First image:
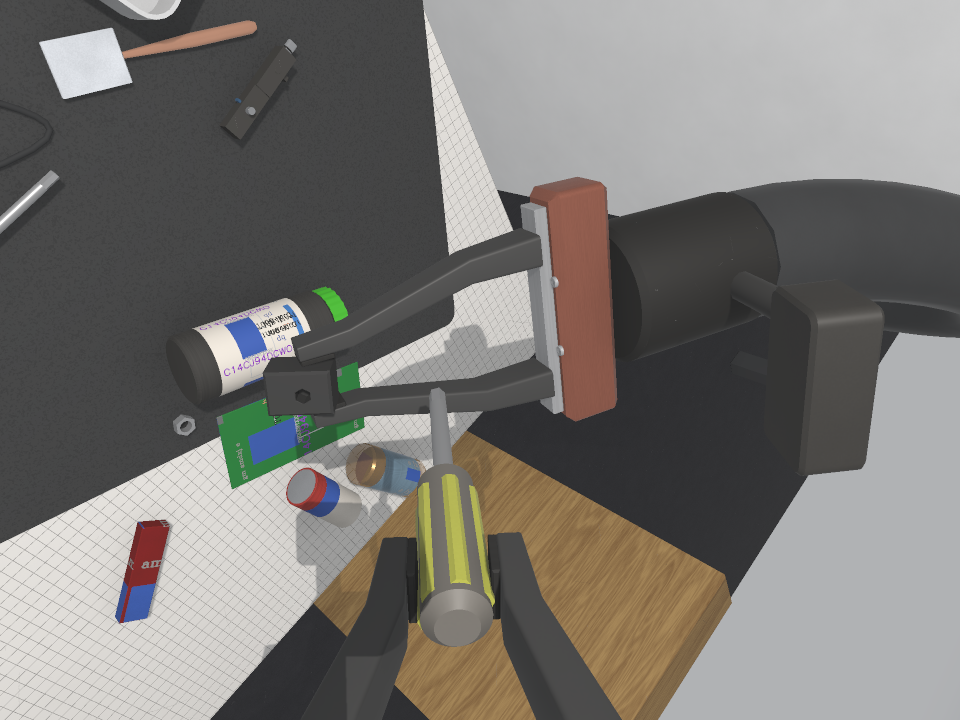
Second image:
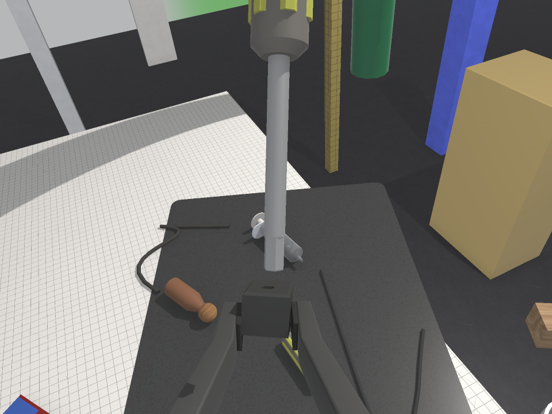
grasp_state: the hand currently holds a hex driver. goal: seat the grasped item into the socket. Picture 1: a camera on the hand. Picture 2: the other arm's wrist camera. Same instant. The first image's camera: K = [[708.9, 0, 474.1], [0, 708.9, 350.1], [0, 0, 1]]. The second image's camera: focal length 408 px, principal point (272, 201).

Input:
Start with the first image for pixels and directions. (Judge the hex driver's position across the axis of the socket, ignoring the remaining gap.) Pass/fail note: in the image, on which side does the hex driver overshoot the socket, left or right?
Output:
Right
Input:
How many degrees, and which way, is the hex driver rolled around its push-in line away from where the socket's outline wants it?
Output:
16° clockwise.
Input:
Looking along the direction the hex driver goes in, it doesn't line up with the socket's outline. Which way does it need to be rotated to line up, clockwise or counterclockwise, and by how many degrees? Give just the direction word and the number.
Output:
counterclockwise 16
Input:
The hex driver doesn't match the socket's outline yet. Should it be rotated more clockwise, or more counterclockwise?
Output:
It should be rotated more counterclockwise.
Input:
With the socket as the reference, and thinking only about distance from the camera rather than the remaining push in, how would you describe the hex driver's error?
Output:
Closer to the camera than the target
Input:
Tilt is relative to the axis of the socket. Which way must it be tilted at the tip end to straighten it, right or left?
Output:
right
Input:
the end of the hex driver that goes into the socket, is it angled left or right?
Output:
left
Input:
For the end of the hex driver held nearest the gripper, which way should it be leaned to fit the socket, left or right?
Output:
left
